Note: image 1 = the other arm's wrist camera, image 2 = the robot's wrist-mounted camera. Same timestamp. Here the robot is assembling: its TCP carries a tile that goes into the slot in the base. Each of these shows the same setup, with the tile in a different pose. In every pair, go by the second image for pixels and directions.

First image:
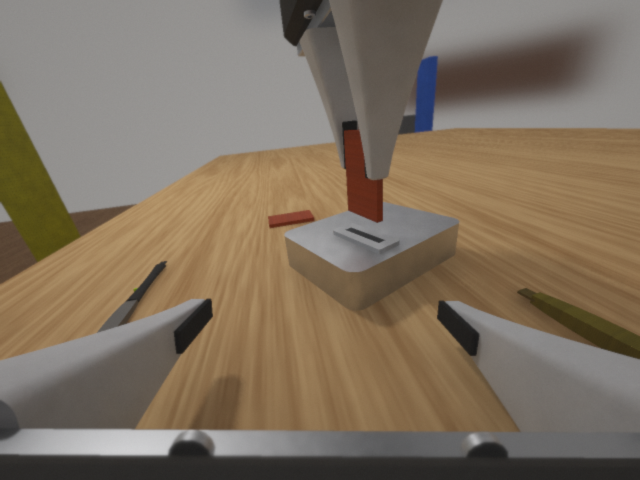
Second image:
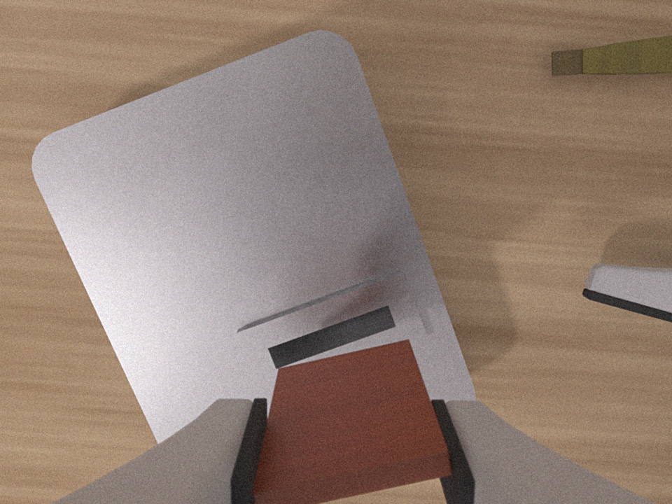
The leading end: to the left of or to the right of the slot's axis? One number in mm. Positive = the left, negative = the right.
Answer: -3

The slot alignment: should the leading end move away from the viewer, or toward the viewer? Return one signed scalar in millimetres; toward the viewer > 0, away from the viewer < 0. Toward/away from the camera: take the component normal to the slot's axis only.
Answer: +1

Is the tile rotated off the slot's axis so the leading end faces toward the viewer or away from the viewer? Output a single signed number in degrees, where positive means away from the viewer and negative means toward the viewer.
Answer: 0.0

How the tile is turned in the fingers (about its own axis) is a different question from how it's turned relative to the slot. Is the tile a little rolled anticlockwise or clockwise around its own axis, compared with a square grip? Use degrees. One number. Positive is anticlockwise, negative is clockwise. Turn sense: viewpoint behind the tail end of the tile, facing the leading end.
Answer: +13.7

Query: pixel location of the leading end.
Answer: (345, 362)

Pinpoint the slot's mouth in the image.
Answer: (331, 337)

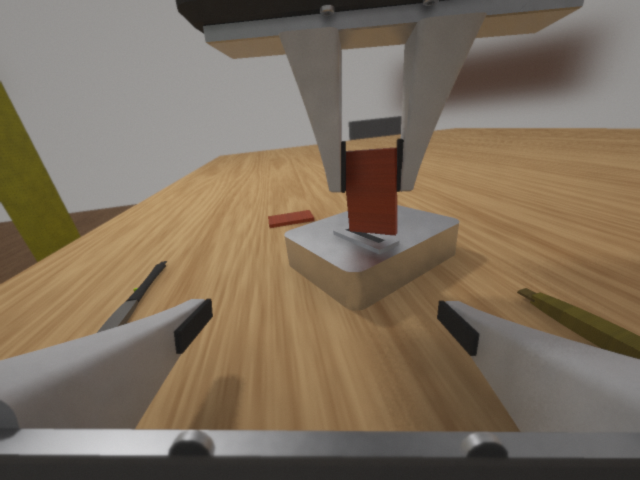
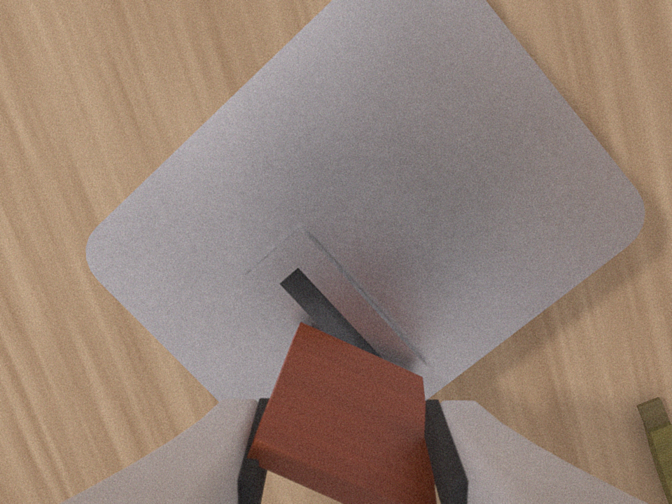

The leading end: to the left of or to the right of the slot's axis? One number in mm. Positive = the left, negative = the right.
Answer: -5

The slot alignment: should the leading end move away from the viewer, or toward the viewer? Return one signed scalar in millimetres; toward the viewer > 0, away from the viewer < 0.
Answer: +4

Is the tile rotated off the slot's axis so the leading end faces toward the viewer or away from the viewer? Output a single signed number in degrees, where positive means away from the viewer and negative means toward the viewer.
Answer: -0.3

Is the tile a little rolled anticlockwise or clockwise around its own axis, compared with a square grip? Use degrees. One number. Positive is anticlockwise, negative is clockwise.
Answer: -23.7

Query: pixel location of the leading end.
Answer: (358, 356)

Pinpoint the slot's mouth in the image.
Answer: (335, 325)

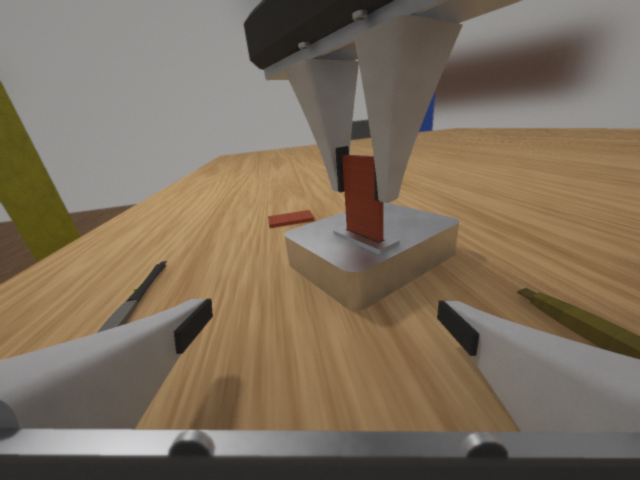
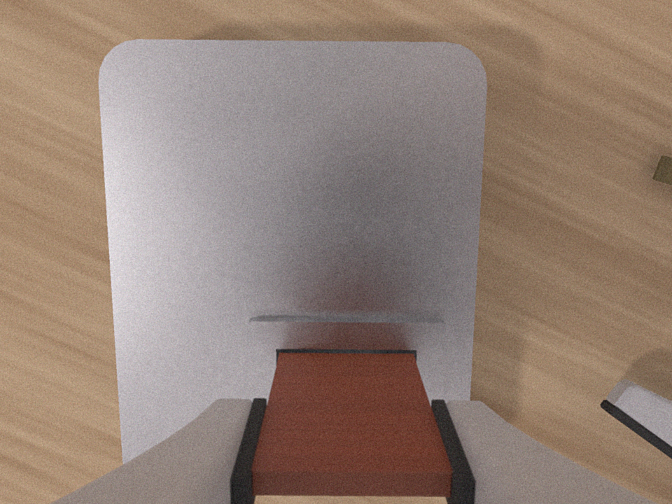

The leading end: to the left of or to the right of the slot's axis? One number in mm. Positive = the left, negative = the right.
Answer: 0

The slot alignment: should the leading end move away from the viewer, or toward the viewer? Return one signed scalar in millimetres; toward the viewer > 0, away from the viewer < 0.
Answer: 0

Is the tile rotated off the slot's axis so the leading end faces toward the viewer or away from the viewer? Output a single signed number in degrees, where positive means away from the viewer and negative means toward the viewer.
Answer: 0.0

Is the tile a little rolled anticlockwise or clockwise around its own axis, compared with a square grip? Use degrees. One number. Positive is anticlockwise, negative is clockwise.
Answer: 0.0

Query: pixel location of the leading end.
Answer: (346, 361)

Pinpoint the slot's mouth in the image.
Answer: (346, 361)

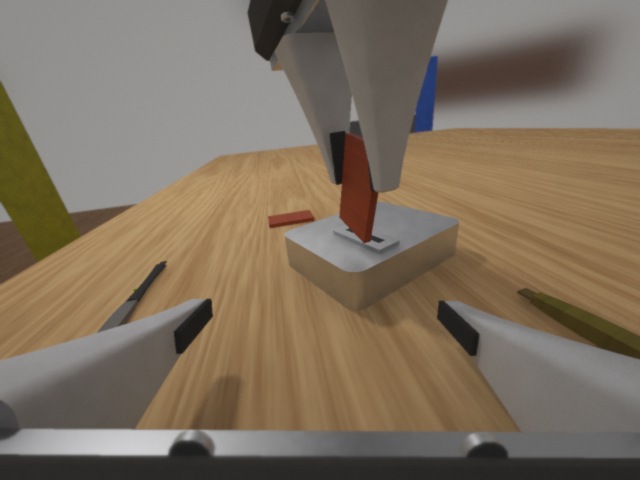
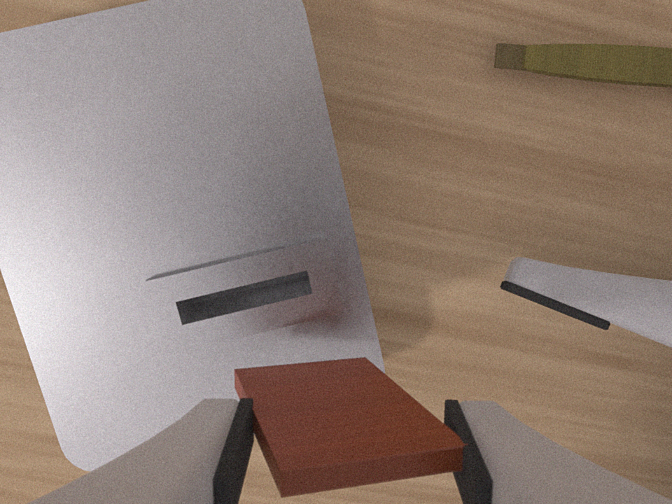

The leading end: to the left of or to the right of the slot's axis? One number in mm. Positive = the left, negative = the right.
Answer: -11

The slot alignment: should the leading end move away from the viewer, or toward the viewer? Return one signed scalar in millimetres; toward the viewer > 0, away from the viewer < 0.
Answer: +11

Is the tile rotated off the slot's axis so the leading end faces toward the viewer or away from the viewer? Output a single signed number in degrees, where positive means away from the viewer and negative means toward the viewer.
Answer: +3.4

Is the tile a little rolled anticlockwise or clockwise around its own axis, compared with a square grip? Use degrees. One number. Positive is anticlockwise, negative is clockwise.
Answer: +0.6

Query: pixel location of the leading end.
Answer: (301, 371)

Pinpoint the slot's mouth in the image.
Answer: (244, 297)

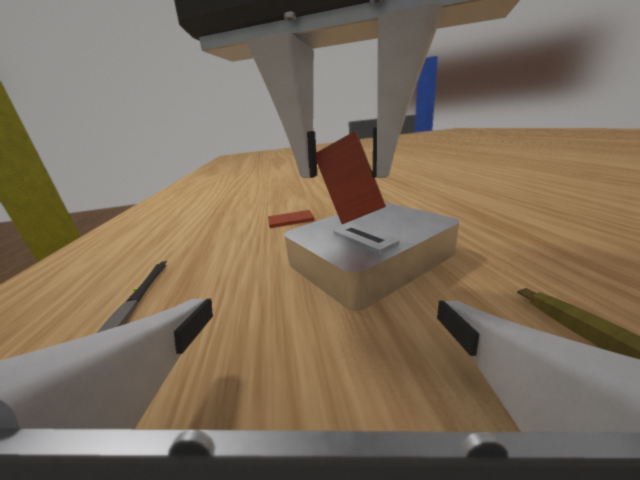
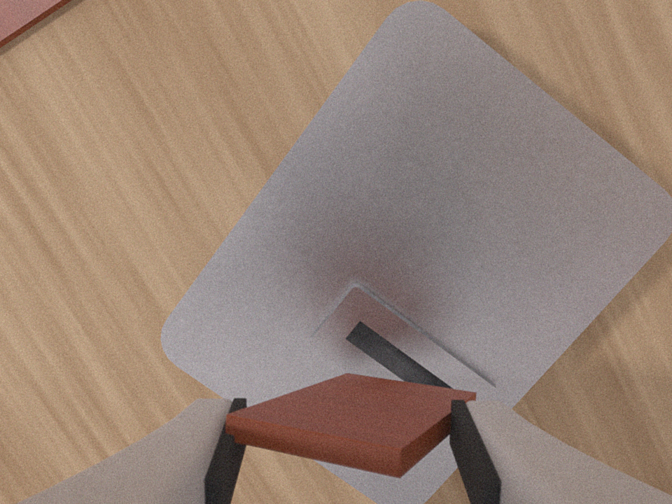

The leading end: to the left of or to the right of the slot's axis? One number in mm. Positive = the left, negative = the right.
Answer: 0

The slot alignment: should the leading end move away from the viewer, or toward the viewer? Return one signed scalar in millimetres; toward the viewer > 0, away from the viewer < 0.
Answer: 0

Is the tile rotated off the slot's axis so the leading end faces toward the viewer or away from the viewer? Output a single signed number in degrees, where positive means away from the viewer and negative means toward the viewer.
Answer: +19.9

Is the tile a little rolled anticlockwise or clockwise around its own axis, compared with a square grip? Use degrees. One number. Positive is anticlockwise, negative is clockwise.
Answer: -3.8

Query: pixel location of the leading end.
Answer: (408, 391)

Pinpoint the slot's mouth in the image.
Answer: (404, 367)

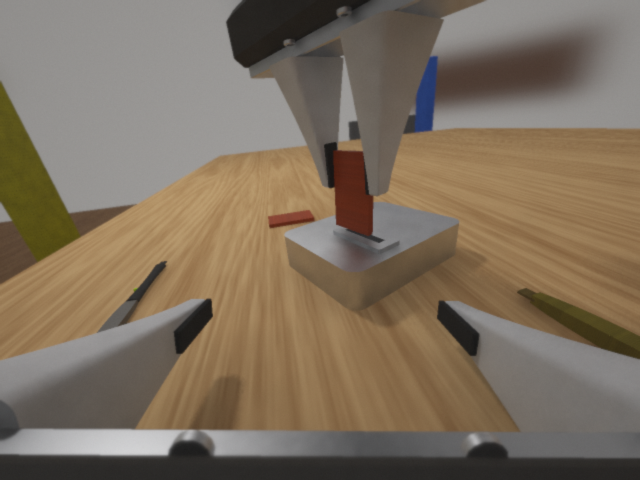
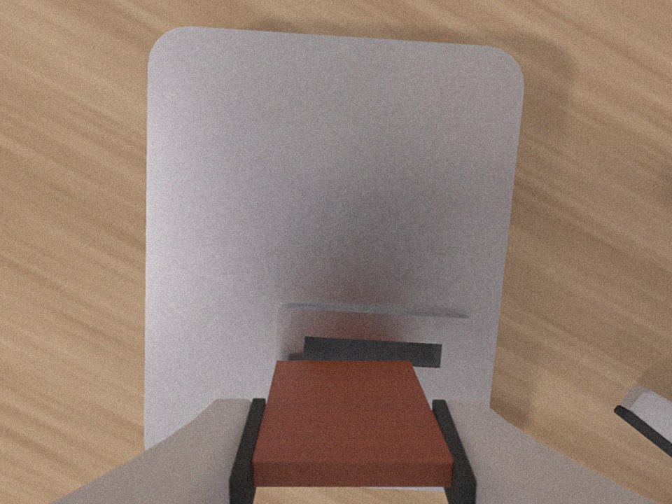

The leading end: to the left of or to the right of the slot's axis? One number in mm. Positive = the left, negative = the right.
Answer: +6

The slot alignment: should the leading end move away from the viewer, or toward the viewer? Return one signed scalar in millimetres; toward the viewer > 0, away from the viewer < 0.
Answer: +2

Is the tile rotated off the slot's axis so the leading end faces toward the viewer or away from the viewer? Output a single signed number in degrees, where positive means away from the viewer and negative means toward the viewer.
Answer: +2.2

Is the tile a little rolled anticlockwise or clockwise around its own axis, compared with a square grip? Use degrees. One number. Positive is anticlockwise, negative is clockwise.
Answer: 0.0

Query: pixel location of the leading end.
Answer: (343, 369)

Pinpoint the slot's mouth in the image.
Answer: (372, 352)
